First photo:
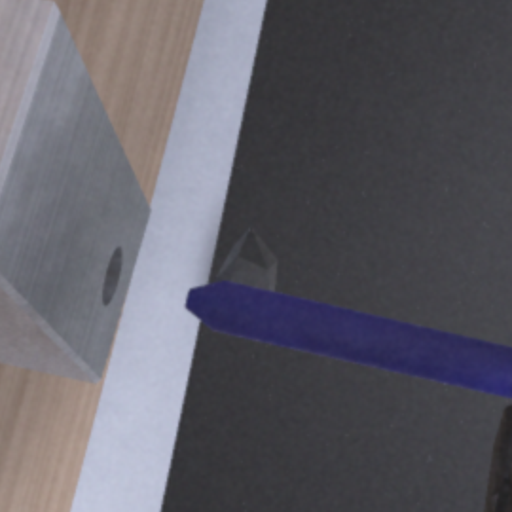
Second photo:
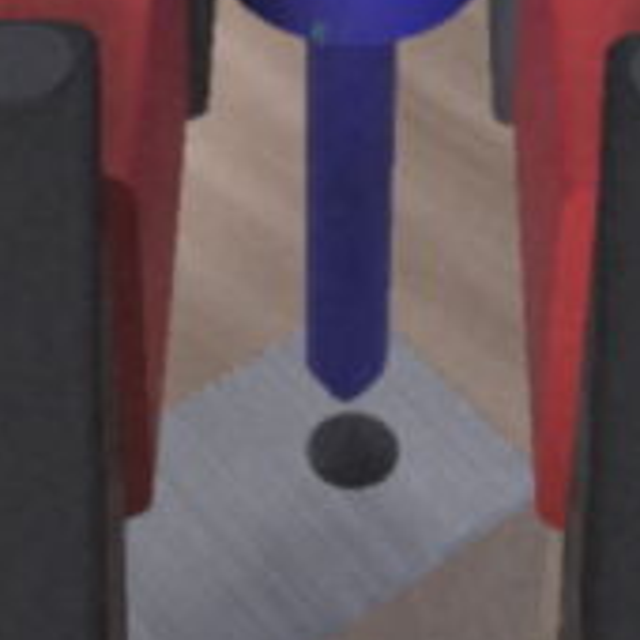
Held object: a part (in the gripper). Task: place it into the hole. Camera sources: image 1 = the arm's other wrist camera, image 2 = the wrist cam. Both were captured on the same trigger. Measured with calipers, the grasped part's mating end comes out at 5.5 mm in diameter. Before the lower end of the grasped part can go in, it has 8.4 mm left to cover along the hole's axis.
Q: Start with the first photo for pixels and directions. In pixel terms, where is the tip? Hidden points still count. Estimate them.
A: (188, 298)

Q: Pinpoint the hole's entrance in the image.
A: (112, 276)

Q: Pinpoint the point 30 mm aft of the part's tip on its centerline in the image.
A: (465, 362)

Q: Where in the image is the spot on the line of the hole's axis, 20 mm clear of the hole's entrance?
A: (299, 319)

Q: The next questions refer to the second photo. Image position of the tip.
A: (345, 388)

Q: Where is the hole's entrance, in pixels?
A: (352, 450)

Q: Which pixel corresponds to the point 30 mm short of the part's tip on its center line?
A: (351, 64)

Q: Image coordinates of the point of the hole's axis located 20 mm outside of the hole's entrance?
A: (356, 253)

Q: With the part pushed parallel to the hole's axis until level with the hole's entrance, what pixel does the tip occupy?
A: (344, 467)

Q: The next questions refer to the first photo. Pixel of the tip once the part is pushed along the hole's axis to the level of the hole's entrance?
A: (108, 280)

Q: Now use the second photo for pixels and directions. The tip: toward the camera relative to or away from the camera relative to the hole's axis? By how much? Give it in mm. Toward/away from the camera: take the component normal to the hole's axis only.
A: Toward, 1.5 mm
